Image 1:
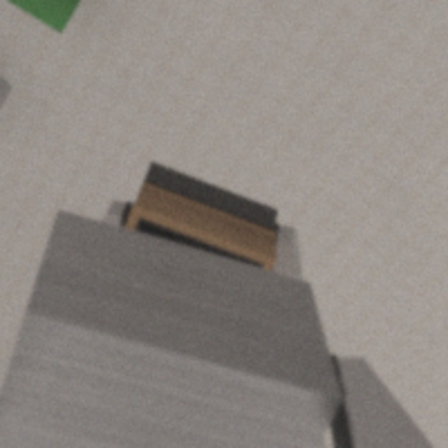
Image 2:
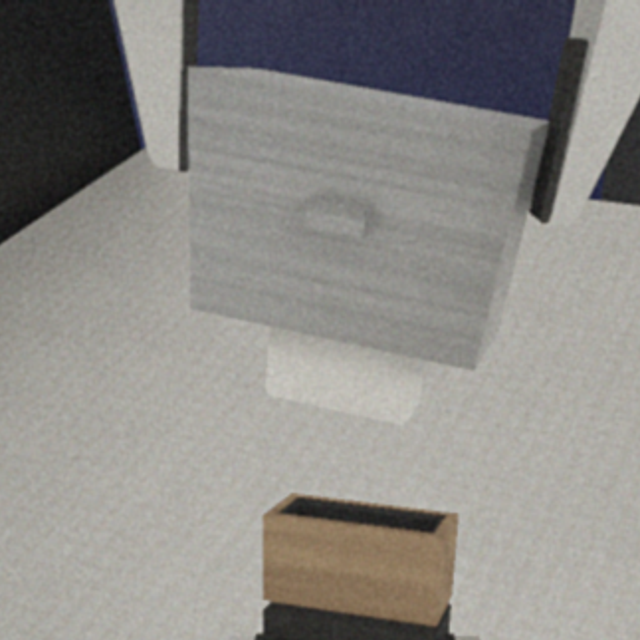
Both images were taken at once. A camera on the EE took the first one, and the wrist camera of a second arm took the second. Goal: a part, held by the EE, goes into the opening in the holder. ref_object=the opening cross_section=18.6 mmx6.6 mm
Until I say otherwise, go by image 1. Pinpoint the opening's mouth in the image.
(192, 263)
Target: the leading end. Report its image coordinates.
(165, 264)
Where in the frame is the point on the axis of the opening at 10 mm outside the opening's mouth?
(187, 290)
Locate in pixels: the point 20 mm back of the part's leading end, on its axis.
(162, 351)
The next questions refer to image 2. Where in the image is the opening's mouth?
(362, 514)
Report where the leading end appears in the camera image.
(341, 403)
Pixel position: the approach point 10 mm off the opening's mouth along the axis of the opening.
(366, 434)
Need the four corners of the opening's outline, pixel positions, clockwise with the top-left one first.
(282, 512), (300, 498), (441, 515), (430, 531)
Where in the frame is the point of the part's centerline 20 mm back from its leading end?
(363, 234)
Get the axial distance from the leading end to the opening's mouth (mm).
13 mm
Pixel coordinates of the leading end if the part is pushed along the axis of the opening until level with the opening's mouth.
(338, 502)
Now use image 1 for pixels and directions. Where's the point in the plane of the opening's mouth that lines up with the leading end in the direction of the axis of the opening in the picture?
(174, 231)
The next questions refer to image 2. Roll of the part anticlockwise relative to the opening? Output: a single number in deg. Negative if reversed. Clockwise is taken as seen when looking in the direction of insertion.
1
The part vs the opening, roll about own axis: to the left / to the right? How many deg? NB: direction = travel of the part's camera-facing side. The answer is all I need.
Right, 1°
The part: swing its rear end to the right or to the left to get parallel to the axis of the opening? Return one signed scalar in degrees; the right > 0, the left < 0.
-5
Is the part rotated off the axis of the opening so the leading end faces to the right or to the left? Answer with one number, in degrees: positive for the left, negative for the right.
5
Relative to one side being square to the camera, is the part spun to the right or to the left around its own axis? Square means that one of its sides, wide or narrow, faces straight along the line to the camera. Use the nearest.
Left
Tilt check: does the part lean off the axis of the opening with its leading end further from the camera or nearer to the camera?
Further
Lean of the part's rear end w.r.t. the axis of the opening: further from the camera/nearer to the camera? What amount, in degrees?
Nearer, 9°
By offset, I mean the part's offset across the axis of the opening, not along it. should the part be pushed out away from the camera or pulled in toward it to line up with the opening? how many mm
pulled in toward the camera, 5 mm
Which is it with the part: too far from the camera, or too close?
Too far from the camera, 5 mm.
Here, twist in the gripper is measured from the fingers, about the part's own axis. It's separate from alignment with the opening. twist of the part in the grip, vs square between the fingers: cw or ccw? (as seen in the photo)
cw
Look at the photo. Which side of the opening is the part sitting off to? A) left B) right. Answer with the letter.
A
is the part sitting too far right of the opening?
no
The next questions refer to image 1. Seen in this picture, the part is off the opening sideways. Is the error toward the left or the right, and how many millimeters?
Toward the left, 4 mm
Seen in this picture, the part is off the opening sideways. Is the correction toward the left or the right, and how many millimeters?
Toward the right, 4 mm
